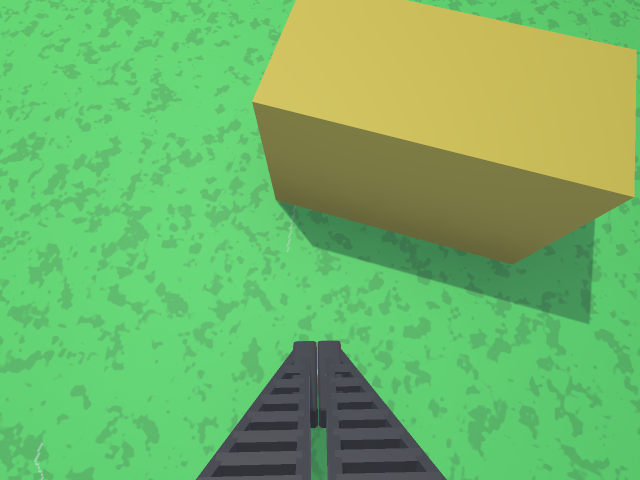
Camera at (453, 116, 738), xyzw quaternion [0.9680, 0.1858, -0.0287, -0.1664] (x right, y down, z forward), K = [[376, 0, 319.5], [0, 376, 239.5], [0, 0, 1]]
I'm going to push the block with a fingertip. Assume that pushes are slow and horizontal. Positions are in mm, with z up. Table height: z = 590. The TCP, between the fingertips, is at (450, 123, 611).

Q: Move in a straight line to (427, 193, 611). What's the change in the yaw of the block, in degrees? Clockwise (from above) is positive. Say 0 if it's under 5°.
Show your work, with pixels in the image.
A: The push goes from (317, 349) to (329, 153).
In the image, it goes mostly up.
The center of mass is at (421, 139). Projected to the push's height, it's at (415, 154).
The push's line passes left of the center of mass.
Pushing up, left of the center of mass, turns it clockwise.
Answer: 18

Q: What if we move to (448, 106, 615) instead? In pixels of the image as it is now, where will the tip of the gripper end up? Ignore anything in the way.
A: (289, 400)

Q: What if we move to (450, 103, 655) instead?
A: (279, 434)

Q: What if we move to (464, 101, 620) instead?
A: (335, 441)

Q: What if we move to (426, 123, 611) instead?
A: (250, 322)
